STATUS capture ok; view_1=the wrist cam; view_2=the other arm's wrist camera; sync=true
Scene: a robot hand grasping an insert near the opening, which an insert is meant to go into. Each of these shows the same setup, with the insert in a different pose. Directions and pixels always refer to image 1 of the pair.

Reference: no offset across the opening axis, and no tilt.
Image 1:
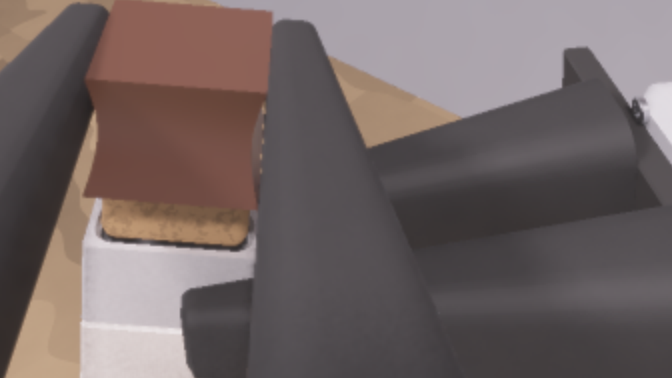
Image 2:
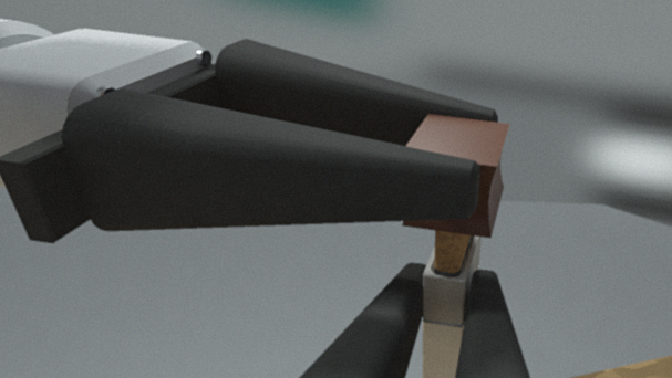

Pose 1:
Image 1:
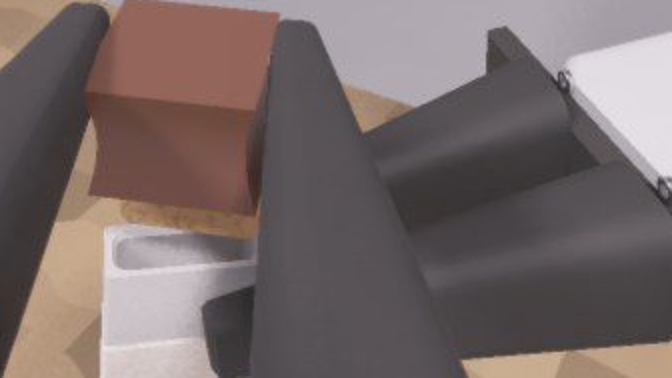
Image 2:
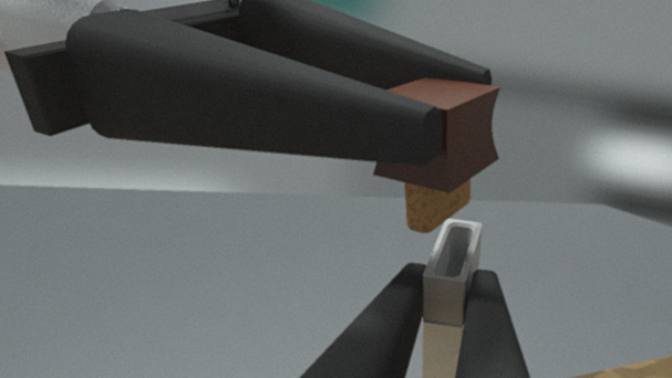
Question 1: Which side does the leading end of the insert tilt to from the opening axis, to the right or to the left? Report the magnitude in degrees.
right, 5°
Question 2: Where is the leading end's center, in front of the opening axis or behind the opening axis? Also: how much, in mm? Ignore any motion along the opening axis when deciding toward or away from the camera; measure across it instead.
in front, 4 mm
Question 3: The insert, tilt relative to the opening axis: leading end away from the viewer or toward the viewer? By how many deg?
away, 5°
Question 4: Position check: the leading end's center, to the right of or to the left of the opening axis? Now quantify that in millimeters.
right, 1 mm
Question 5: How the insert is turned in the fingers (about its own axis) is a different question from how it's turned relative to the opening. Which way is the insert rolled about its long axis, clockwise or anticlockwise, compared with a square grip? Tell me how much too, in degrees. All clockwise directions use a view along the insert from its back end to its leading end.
clockwise, 7°

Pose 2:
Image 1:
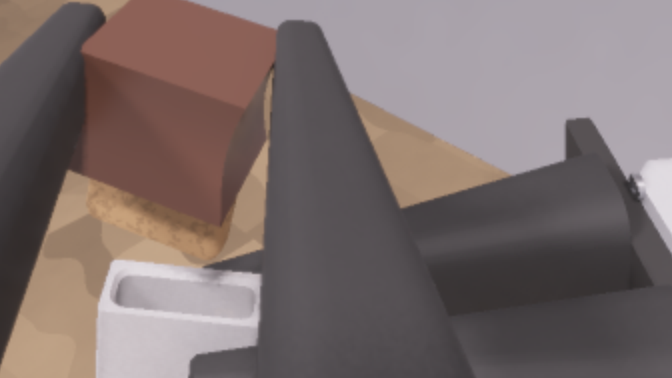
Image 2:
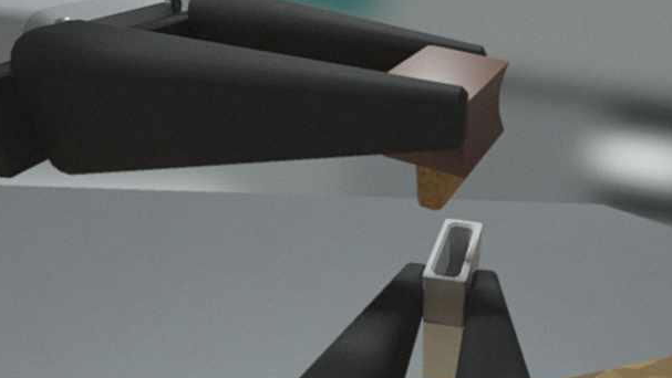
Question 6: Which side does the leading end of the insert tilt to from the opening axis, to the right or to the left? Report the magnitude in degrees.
left, 6°
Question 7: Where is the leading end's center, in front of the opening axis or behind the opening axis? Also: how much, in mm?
in front, 3 mm
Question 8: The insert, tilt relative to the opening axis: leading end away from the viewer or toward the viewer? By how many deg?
away, 1°
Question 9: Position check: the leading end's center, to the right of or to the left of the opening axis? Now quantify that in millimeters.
left, 6 mm
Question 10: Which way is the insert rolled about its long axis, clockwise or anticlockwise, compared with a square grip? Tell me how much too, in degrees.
clockwise, 15°

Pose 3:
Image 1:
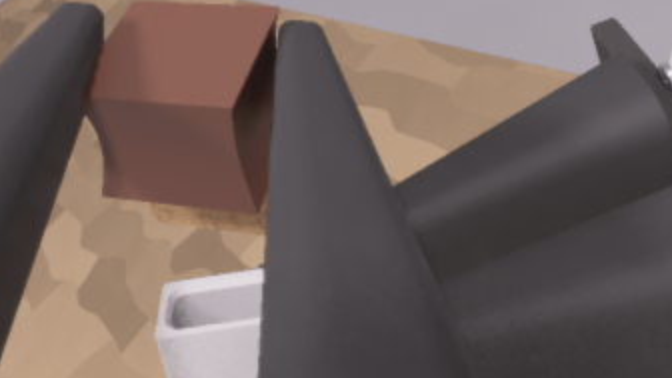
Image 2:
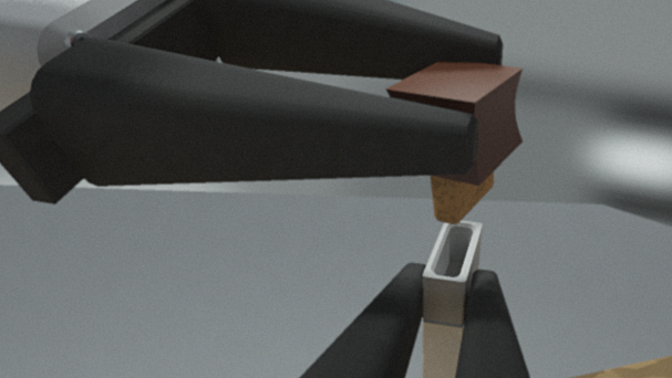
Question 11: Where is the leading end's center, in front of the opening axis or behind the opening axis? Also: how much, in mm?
behind, 2 mm
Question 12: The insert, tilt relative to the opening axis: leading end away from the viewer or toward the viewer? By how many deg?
away, 6°
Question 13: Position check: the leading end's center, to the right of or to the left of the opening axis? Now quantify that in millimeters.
right, 1 mm
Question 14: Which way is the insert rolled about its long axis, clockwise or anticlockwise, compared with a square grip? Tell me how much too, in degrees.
clockwise, 15°

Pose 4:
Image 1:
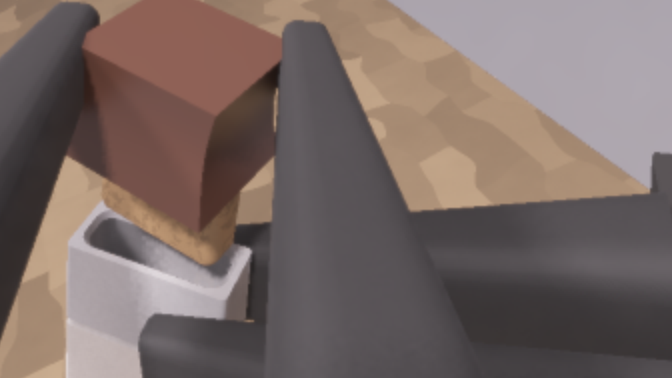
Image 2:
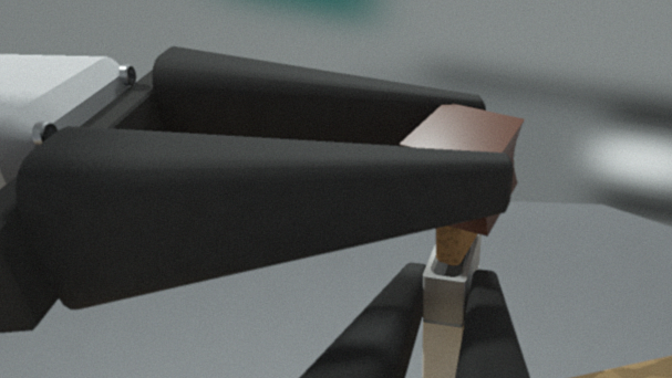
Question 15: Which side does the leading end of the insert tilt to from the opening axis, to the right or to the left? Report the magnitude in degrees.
left, 3°
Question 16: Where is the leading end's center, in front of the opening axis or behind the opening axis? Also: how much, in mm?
behind, 2 mm
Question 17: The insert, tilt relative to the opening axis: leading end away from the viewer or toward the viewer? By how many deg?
away, 1°
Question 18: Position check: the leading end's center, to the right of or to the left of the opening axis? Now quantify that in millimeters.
right, 1 mm
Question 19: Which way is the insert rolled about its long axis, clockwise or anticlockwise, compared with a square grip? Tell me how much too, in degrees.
clockwise, 29°
